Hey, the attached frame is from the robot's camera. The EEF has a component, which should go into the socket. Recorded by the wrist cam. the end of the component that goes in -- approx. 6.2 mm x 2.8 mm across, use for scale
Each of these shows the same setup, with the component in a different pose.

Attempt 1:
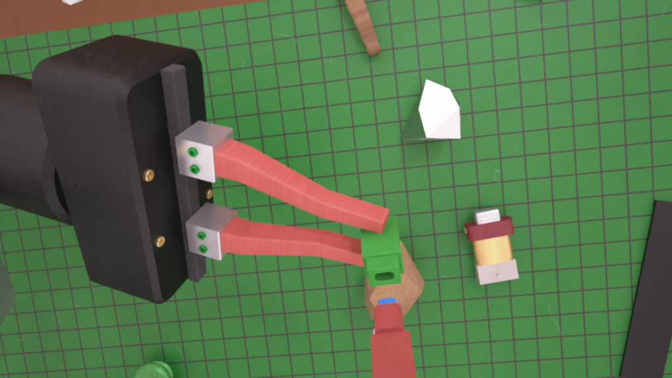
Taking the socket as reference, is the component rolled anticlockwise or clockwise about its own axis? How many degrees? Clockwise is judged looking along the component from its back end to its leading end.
0 degrees
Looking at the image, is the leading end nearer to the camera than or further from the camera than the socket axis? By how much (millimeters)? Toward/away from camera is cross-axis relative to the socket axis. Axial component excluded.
0 mm
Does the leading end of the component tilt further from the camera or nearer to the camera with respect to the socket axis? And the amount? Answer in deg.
0 degrees
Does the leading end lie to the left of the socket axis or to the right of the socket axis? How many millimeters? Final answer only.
0 mm
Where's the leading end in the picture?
[386, 300]
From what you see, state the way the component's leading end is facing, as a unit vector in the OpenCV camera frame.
[0.03, -0.49, 0.87]

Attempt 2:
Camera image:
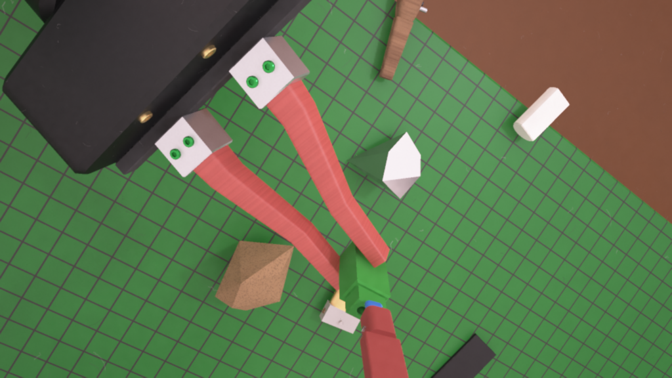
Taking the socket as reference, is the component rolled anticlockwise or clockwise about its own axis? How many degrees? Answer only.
Anticlockwise, 13 degrees
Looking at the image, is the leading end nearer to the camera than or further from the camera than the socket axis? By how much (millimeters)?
Nearer, 4 mm
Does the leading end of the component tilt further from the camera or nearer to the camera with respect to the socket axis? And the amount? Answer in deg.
Further, 2 degrees
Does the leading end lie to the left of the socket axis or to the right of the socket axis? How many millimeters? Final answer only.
Right, 3 mm
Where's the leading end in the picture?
[373, 304]
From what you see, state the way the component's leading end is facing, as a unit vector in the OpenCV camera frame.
[-0.06, -0.47, 0.88]

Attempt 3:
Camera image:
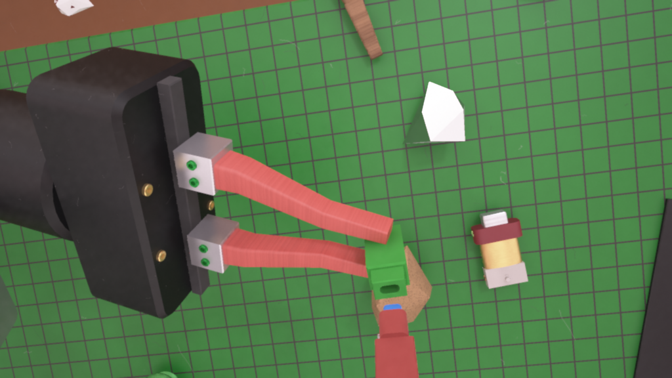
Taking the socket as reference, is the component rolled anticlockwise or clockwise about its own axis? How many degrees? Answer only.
Clockwise, 2 degrees
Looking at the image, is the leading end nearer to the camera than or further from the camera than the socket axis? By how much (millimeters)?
Further, 2 mm
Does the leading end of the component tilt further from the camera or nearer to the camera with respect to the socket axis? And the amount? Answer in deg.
Further, 3 degrees
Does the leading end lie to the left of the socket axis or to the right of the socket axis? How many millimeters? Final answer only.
0 mm
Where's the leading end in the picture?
[392, 307]
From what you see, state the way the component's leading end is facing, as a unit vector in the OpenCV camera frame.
[0.06, -0.45, 0.89]

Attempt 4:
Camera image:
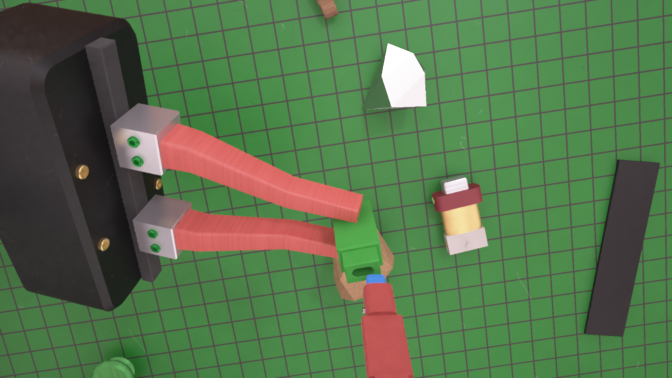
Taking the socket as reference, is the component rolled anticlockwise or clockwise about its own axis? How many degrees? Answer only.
Clockwise, 11 degrees
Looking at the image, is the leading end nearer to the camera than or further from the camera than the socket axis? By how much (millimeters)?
Further, 1 mm
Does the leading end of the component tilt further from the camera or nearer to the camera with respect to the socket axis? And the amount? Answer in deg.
Nearer, 5 degrees
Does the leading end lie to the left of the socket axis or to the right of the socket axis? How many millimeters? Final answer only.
Right, 4 mm
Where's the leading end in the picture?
[375, 277]
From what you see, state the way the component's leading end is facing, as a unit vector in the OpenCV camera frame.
[-0.05, -0.63, 0.77]

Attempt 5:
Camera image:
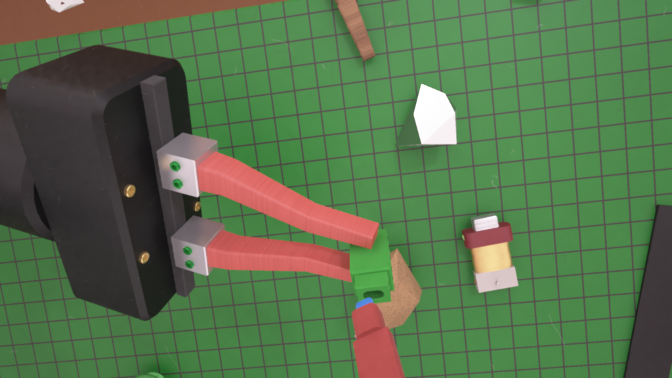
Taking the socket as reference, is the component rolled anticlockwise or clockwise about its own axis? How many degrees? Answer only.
Anticlockwise, 17 degrees
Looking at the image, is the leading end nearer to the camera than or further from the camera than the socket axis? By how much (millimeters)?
Nearer, 1 mm
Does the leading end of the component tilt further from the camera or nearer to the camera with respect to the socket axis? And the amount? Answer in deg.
0 degrees
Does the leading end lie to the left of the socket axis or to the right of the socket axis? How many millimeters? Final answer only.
Left, 3 mm
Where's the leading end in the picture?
[364, 302]
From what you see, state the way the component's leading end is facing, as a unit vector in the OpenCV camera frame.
[-0.11, -0.47, 0.87]
